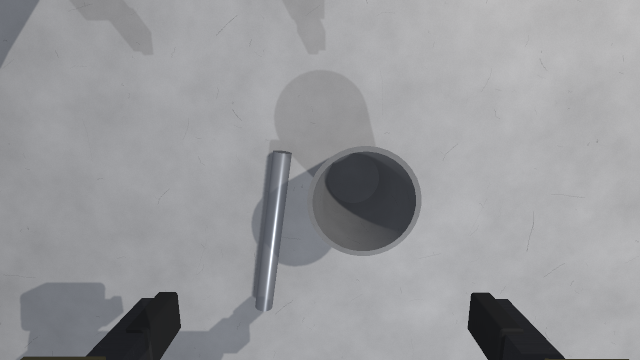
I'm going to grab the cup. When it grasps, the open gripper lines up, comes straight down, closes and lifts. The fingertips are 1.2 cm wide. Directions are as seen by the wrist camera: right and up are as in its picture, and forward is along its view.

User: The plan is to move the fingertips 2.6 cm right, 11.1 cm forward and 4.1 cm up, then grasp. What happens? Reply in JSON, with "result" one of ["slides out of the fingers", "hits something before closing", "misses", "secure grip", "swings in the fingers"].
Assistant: {"result": "secure grip"}

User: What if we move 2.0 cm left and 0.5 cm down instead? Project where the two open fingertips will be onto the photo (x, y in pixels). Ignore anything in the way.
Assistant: [123, 322] and [411, 323]

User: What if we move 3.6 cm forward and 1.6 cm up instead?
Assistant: [212, 246] and [433, 247]

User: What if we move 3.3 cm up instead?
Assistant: [179, 218] and [468, 218]

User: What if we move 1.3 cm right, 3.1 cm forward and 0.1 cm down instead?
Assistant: [236, 285] and [465, 286]
